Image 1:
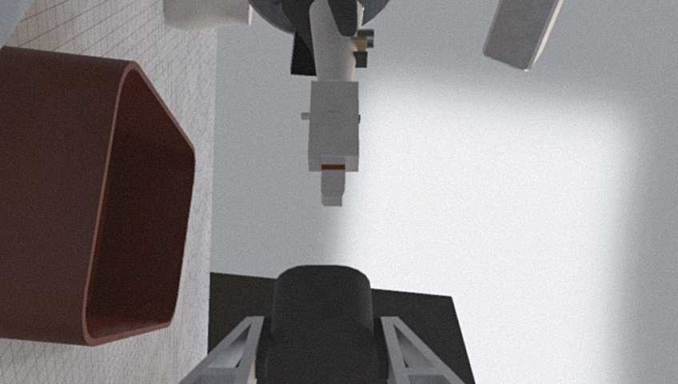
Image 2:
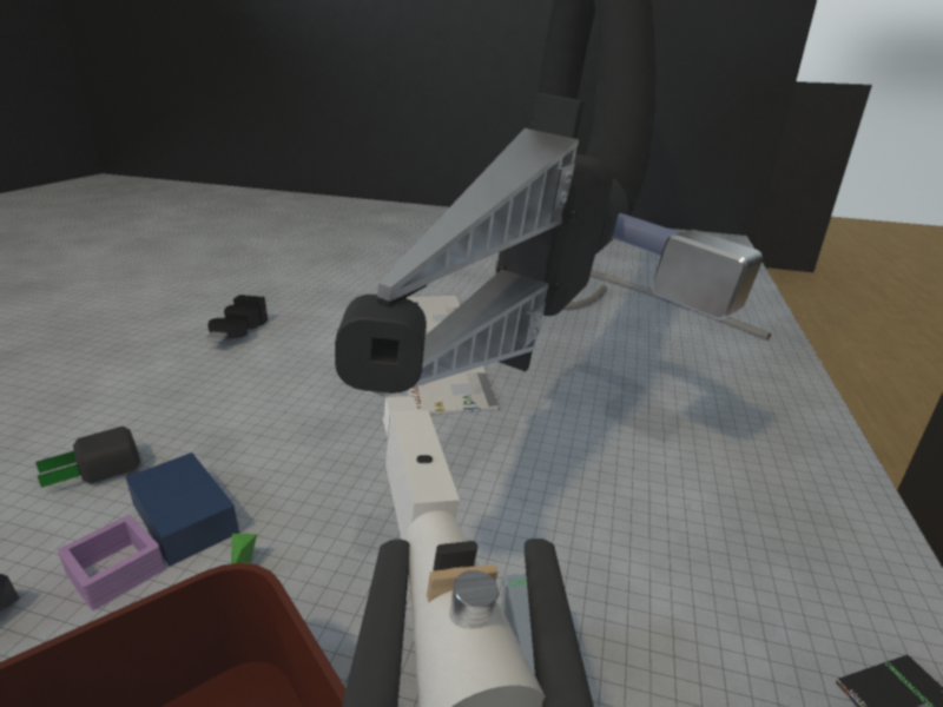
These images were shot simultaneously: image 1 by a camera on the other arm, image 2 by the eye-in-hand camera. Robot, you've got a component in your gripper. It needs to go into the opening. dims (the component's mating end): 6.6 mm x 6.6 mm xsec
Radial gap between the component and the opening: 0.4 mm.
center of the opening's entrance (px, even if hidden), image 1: (331, 291)
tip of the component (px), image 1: (332, 201)
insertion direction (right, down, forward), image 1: [0.01, 0.69, -0.73]
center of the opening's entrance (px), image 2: (384, 351)
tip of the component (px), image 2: (397, 405)
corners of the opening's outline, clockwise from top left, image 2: (372, 338), (398, 340), (397, 363), (370, 361)
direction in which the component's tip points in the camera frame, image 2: [-0.26, -0.49, 0.83]
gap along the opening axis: 26 mm
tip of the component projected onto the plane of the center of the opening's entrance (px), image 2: (406, 352)
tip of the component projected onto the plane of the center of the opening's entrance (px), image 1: (333, 276)
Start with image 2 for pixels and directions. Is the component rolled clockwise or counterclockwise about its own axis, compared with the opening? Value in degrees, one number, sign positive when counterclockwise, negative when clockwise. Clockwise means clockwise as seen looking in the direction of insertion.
-1
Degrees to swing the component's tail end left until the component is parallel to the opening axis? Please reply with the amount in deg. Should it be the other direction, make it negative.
14
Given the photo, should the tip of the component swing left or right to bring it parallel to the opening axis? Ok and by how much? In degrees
right, 14 deg
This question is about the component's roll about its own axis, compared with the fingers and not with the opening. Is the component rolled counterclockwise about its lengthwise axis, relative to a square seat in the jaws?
no
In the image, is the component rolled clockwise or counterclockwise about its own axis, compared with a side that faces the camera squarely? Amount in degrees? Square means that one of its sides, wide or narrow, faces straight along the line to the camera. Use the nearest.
clockwise, 17 deg
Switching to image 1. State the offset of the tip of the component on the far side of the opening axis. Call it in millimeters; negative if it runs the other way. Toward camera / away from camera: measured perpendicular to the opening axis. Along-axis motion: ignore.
-6
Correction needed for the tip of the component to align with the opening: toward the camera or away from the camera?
away
